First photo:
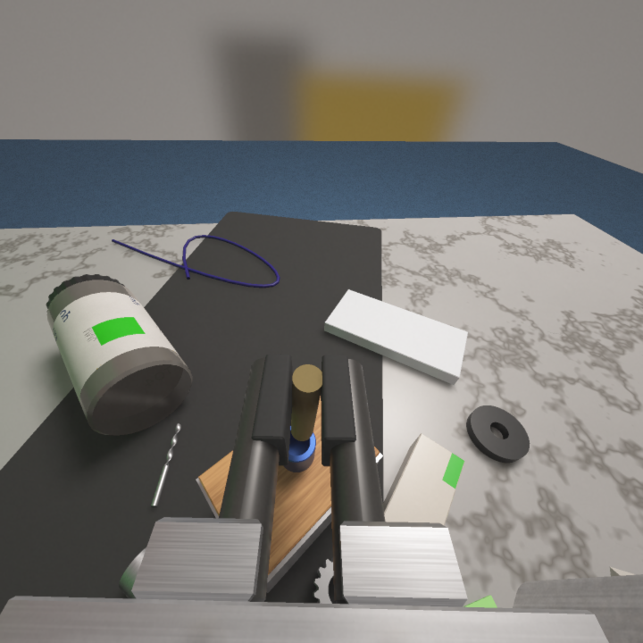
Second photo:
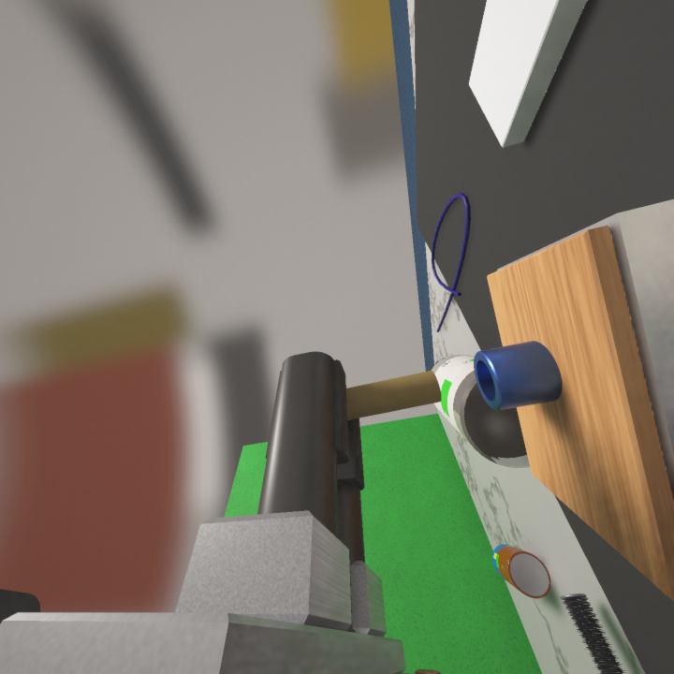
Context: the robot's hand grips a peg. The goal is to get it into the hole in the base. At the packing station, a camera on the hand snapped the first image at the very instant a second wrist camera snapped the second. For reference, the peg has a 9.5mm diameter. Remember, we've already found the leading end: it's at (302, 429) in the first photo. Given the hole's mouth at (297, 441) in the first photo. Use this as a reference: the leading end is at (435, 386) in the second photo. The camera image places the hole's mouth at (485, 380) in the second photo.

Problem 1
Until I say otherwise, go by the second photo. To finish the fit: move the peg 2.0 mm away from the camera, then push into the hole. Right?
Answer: No. Swing the peg's rear end 3 degrees away from the camera, pivoting on its leading end. Then make that move, and guide it straight in.
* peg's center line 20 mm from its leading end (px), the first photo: (304, 410)
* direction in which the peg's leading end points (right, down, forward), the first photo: [-0.06, 0.66, 0.75]
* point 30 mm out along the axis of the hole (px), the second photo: (384, 398)
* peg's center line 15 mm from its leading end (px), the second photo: (385, 396)
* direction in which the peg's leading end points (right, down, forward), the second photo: [0.97, -0.22, -0.09]
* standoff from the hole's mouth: 14.6 mm
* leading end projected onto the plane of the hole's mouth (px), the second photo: (486, 376)
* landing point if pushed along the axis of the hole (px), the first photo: (301, 442)
